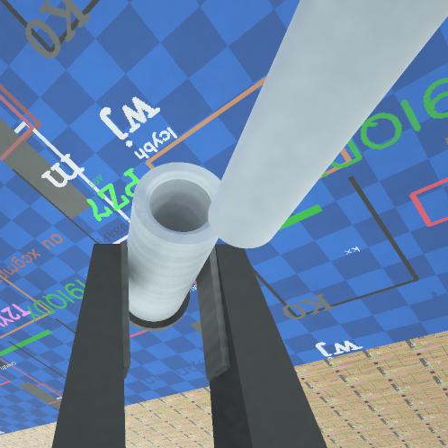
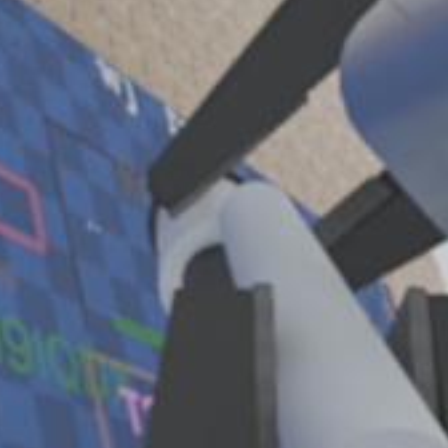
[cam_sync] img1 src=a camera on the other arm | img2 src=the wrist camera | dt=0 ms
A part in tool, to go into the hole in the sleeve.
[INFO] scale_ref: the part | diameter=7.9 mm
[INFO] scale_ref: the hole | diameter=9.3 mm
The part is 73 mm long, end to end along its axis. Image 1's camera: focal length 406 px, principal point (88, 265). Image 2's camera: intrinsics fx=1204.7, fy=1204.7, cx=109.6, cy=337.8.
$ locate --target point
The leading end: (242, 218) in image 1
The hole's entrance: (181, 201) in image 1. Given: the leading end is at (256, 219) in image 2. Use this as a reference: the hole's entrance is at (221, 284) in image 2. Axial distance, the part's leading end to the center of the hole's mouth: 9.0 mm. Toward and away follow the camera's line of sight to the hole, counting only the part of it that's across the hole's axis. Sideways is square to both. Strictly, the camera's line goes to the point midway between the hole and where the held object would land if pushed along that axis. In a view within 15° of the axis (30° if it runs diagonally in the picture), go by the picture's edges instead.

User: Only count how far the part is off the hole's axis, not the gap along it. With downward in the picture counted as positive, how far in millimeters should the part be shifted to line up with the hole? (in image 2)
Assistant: +9 mm

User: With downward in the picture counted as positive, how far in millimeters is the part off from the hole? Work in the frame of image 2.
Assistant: -9 mm

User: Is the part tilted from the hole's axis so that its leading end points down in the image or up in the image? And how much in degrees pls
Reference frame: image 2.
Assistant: 0°

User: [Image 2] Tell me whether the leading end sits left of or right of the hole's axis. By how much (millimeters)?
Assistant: right, 3 mm

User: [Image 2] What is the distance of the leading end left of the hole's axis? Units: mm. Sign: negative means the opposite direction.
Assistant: -3
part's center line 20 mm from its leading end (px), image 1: (329, 73)
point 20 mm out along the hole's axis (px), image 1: (218, 91)
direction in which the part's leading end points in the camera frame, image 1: [0.03, 0.42, 0.91]
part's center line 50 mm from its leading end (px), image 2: (321, 359)
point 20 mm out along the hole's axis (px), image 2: (232, 330)
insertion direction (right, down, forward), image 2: [0.03, -0.27, 0.96]
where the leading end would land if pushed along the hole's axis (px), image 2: (249, 205)
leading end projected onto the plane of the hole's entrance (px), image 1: (221, 252)
